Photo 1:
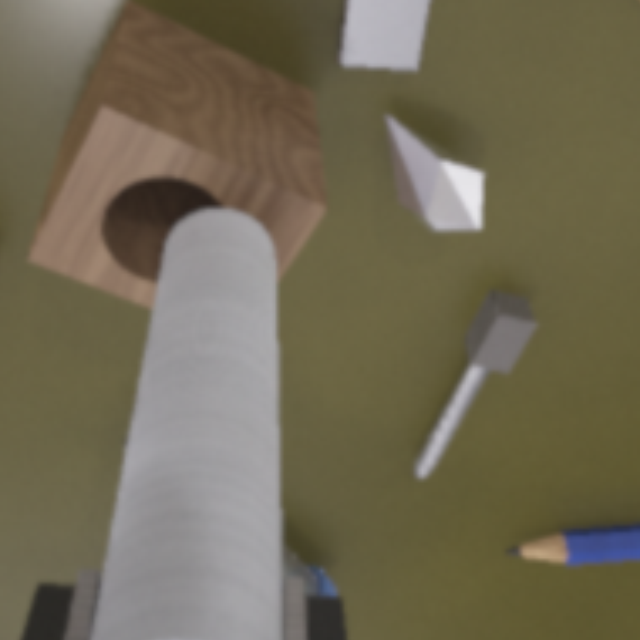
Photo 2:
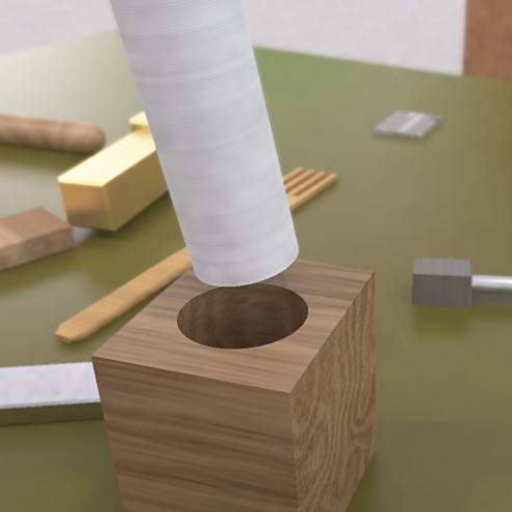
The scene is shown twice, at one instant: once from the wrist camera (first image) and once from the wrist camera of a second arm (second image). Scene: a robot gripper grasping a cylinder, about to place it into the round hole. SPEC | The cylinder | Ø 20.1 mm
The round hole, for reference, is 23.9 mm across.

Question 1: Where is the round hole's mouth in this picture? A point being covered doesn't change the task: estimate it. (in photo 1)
(166, 232)
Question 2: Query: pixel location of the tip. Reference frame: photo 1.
(219, 258)
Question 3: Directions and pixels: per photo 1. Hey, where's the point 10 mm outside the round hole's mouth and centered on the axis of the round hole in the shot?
(163, 264)
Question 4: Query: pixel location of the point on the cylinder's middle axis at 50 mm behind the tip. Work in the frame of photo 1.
(206, 423)
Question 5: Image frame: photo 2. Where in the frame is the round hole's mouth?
(243, 313)
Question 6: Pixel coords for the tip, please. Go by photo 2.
(246, 258)
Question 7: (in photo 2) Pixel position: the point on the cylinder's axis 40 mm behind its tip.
(189, 48)
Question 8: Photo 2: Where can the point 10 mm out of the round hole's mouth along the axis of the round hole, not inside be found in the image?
(238, 265)
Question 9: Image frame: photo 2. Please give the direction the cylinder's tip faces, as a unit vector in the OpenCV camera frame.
[0.13, 0.83, 0.54]
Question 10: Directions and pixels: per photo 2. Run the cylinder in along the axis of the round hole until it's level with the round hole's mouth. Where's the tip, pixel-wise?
(249, 287)
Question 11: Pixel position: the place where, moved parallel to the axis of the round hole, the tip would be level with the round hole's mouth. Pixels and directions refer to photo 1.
(220, 239)
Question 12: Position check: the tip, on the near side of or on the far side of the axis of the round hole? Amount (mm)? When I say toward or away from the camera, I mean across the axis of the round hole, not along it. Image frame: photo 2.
far side, 10 mm
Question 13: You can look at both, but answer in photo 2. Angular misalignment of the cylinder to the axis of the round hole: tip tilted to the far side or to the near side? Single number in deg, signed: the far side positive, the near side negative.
1
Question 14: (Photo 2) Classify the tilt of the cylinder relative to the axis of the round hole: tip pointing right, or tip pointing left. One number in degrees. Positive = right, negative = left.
9
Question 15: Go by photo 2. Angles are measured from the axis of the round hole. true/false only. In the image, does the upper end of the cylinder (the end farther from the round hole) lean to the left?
true
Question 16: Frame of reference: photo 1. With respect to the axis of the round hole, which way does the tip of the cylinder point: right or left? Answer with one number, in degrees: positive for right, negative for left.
2
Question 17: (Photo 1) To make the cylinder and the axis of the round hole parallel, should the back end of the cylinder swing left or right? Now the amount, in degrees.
right, 2°
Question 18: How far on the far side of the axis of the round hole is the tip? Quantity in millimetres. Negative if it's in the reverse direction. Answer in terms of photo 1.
1
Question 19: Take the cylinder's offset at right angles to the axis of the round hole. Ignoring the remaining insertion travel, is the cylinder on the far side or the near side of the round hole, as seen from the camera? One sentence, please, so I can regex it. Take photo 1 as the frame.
It is on the far side.
